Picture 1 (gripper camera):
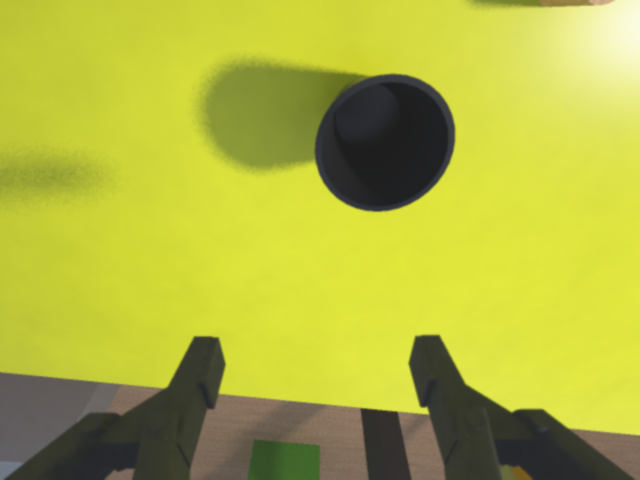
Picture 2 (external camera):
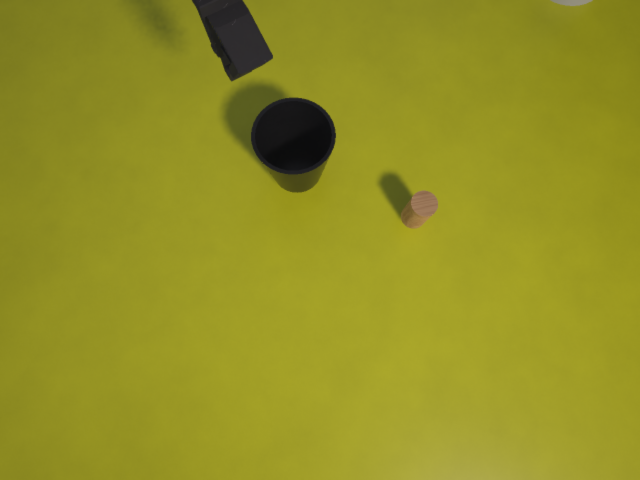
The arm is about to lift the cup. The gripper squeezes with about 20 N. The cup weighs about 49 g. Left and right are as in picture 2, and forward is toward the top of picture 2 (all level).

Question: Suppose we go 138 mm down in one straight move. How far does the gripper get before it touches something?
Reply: About 100 mm
